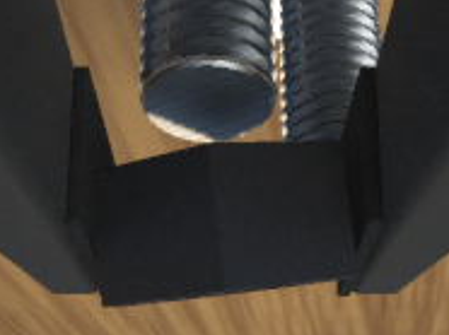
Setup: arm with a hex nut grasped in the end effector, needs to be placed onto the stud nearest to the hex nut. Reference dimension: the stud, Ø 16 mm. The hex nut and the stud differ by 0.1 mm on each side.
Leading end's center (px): x=217, y=167

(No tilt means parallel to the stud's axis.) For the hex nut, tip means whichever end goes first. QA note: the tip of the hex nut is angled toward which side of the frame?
Left

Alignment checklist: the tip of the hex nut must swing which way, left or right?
right
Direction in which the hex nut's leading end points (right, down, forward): [-0.12, -0.99, -0.01]
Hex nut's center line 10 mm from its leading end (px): x=228, y=259
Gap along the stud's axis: 9.3 mm

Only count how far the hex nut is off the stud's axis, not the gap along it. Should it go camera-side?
No.

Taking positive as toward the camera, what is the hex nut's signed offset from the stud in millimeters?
+2.1 mm
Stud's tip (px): x=207, y=106

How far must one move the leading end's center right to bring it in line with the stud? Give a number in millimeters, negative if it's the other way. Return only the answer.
-1.0

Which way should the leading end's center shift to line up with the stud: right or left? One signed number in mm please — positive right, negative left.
-1.0

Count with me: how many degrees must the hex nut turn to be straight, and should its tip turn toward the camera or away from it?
22.4 degrees, away from the camera.

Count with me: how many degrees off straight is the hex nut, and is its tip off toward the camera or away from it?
22.4 degrees, toward the camera.
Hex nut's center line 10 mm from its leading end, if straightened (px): x=216, y=250
